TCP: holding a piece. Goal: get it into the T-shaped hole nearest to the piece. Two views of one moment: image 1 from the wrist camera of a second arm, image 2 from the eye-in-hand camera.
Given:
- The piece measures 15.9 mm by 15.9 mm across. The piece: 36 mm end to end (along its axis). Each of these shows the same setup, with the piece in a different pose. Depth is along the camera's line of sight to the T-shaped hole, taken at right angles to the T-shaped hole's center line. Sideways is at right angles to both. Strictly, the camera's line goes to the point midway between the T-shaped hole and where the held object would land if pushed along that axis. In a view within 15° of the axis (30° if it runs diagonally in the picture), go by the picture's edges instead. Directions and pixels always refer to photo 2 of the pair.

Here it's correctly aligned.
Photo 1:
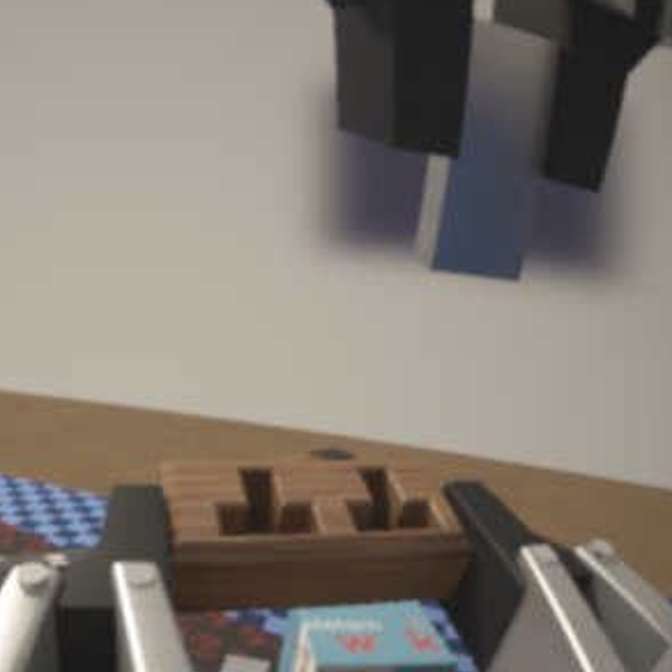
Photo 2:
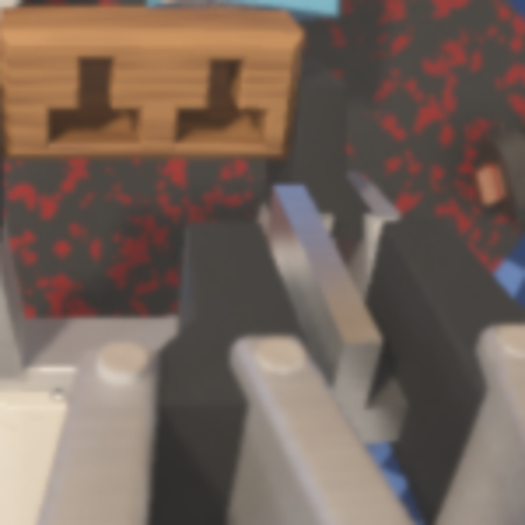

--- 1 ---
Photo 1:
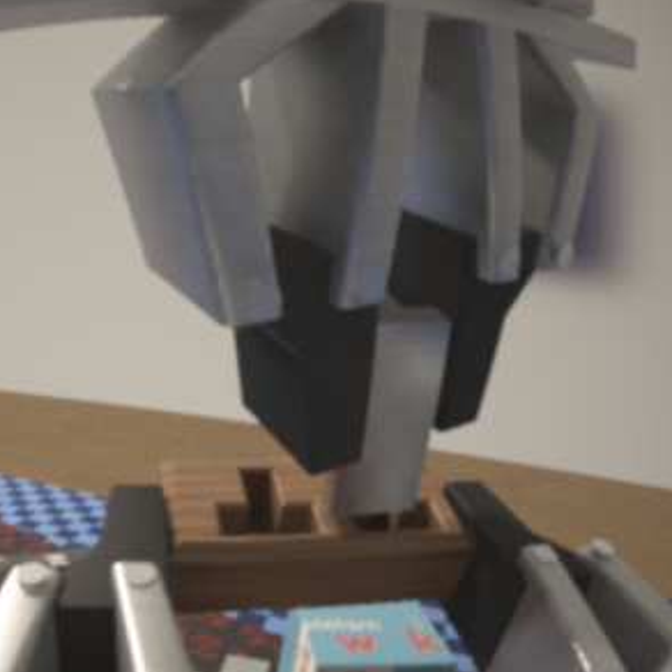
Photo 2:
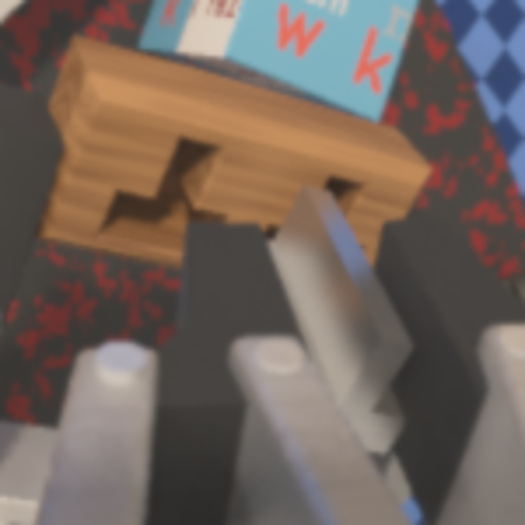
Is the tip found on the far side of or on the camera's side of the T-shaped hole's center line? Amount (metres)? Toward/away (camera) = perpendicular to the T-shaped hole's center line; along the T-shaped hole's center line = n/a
0.005 m to the camera's side
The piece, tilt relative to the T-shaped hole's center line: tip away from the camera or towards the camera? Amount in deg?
5° away
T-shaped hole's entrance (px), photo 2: [322, 232]
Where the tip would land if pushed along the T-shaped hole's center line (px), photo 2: [287, 222]
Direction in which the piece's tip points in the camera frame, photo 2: [-0.02, -0.48, 0.88]
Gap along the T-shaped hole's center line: 0.003 m

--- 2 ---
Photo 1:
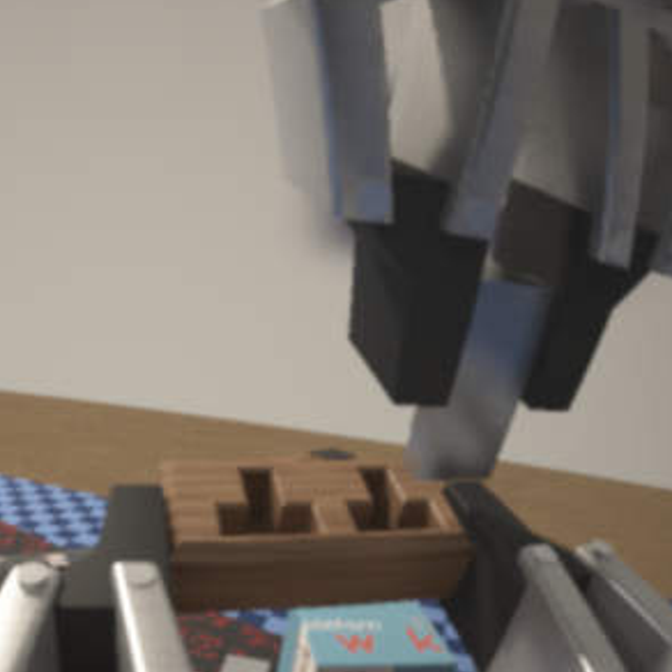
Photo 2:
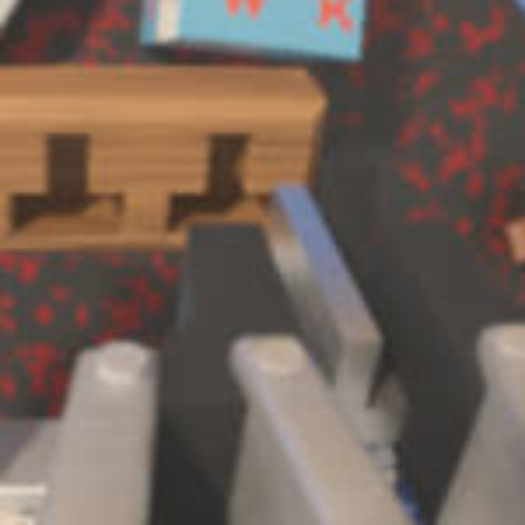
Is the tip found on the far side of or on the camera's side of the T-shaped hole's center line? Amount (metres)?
0.004 m to the far side
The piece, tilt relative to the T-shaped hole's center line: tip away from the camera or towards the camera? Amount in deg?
0°
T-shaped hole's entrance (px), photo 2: [227, 188]
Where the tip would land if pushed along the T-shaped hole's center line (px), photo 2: [265, 195]
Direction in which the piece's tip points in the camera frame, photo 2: [-0.02, -0.48, 0.88]
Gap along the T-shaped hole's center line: 0.011 m

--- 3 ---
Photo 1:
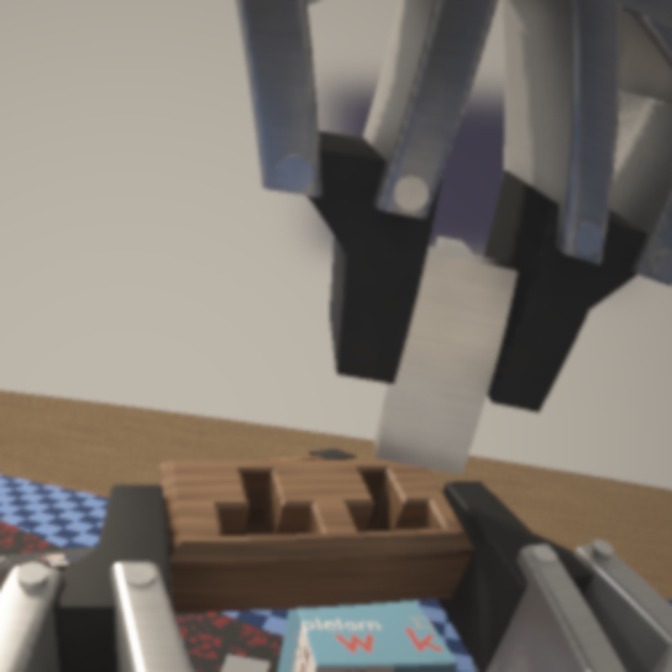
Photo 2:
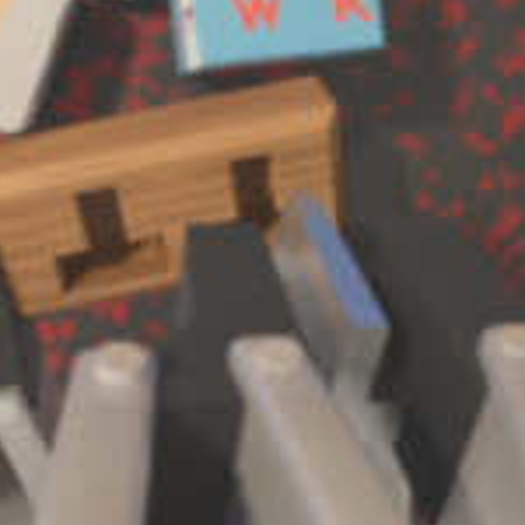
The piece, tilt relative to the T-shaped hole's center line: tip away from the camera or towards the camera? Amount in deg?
3° away
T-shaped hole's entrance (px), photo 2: [258, 209]
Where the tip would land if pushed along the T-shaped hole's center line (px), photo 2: [273, 203]
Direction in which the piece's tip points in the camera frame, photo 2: [0.02, -0.41, 0.91]
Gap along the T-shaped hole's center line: 0.012 m
